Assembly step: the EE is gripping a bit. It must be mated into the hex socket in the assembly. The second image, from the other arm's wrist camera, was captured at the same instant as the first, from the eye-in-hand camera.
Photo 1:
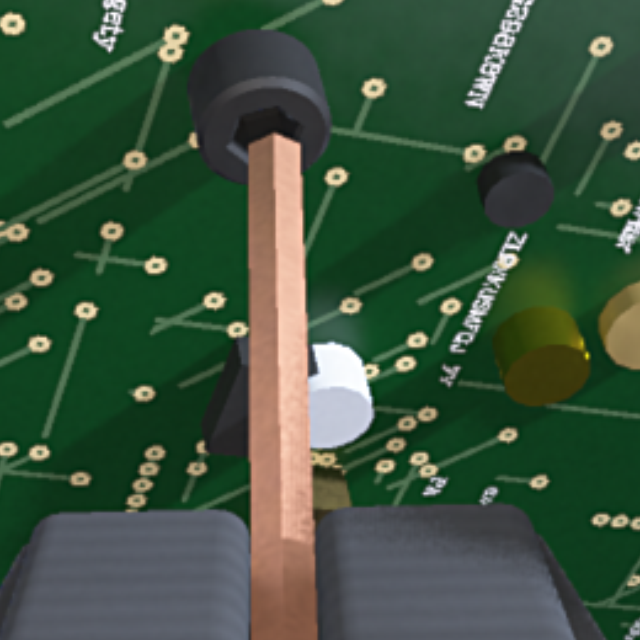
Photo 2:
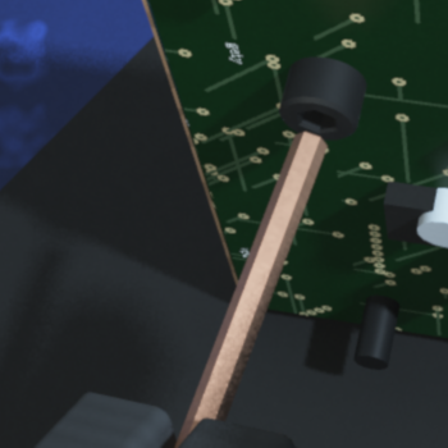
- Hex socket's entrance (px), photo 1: (265, 137)
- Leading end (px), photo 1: (274, 154)
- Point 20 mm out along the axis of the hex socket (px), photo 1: (323, 392)
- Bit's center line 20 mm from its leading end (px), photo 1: (279, 424)
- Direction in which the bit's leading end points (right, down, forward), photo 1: [-0.02, -0.74, 0.68]
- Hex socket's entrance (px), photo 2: (317, 121)
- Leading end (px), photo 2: (311, 138)
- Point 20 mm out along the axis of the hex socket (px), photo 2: (268, 317)
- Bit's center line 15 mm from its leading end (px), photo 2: (256, 284)
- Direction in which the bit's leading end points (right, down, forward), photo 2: [0.30, -0.80, 0.51]
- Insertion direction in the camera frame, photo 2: [0.19, -0.79, 0.58]
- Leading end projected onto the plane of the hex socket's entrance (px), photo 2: (316, 119)
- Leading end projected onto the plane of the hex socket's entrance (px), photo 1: (268, 129)
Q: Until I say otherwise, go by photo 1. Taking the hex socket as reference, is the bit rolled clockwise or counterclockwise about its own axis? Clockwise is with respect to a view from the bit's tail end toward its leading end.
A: Counterclockwise
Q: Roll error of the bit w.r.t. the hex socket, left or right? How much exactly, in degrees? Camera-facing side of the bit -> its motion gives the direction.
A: Left, 19°
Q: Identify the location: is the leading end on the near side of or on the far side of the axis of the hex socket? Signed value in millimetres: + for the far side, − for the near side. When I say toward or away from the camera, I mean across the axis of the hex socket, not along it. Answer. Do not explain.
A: 0
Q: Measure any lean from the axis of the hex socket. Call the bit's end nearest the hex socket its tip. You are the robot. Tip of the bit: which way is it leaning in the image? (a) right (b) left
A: a
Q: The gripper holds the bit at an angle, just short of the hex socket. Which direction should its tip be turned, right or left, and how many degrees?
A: Left, 8 degrees
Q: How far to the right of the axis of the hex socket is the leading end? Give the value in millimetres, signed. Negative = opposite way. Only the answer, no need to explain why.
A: 0
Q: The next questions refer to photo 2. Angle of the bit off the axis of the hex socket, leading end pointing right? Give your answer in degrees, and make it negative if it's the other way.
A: 6
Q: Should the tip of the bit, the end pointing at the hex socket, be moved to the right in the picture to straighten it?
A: No
